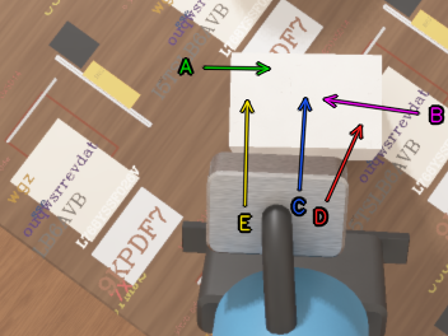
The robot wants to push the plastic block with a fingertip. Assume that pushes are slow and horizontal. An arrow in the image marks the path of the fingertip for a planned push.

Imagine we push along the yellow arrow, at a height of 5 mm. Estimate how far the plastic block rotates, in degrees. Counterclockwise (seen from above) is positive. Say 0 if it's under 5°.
-34
